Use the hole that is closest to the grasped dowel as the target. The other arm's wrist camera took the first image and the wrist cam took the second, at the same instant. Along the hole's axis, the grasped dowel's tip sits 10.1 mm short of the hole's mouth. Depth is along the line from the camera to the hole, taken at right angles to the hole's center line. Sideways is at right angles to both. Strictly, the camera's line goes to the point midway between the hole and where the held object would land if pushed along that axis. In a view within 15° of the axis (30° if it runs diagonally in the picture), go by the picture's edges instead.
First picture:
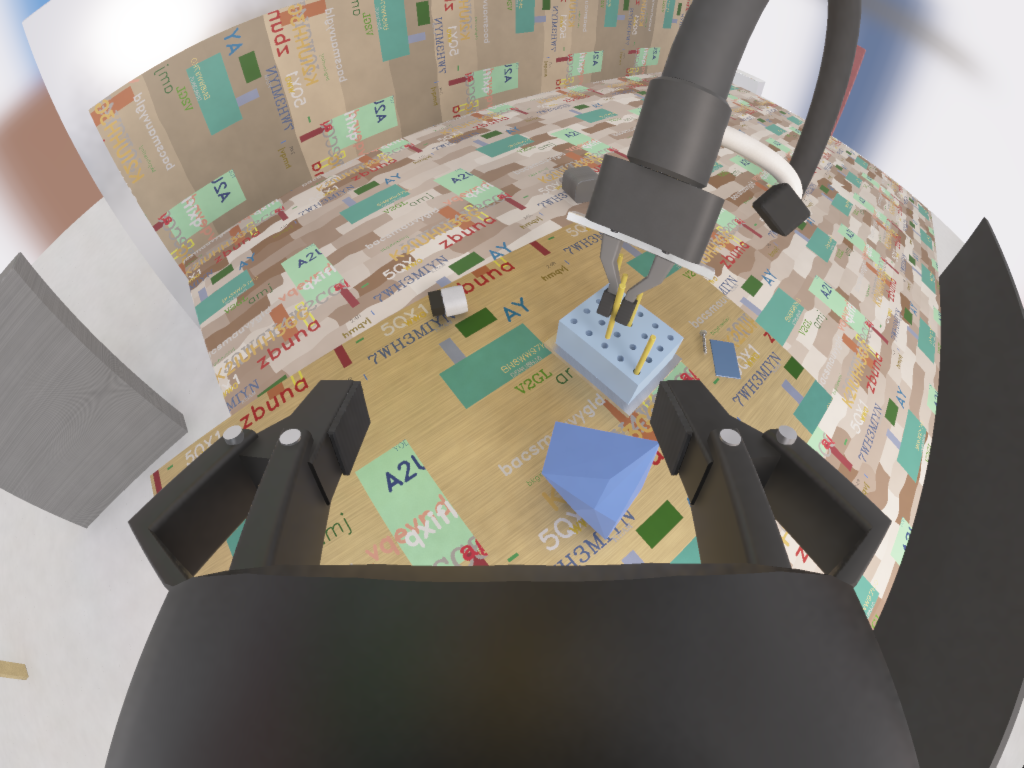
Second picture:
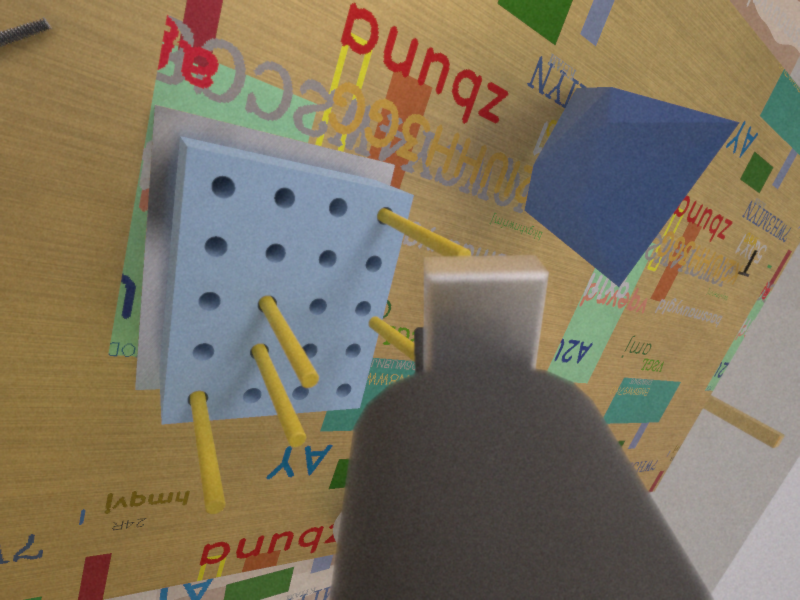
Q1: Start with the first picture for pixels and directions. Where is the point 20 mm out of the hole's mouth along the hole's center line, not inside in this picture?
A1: [609, 329]
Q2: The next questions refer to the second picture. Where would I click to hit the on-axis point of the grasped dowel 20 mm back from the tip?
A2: [409, 349]
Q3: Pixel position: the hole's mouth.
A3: [363, 308]
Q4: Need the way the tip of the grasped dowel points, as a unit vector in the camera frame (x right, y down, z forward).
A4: [-0.57, -0.35, 0.75]
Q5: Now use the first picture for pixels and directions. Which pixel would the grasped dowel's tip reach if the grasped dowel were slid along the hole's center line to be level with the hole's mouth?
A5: [604, 344]
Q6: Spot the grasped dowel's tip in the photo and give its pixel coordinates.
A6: [607, 337]
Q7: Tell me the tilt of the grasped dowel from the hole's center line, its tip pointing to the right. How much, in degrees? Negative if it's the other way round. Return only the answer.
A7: 1
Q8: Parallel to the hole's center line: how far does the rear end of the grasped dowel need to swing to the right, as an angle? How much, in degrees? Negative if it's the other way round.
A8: 1
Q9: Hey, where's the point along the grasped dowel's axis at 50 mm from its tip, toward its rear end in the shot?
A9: [619, 297]
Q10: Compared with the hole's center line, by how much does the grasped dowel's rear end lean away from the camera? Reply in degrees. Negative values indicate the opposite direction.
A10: -7
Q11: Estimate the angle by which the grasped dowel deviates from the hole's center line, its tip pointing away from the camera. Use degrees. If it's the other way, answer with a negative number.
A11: 7
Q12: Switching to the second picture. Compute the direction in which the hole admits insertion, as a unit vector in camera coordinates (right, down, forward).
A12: [-0.46, -0.38, 0.80]
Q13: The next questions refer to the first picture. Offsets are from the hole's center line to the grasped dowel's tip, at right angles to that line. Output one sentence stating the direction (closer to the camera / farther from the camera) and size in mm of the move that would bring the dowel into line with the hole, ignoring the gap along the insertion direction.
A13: Move it 0.7 mm closer to the camera.
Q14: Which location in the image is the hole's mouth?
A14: [604, 345]
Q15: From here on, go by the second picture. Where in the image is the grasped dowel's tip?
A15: [373, 321]
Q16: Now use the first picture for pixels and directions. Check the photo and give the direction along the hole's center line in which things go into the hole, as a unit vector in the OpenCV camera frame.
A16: [0.00, 0.52, 0.85]
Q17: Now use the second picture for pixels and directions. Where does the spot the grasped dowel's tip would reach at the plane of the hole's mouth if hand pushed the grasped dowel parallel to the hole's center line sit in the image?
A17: [361, 309]
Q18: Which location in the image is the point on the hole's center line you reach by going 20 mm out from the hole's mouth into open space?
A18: [389, 335]
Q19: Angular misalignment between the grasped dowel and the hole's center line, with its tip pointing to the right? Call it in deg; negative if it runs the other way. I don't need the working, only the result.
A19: -6
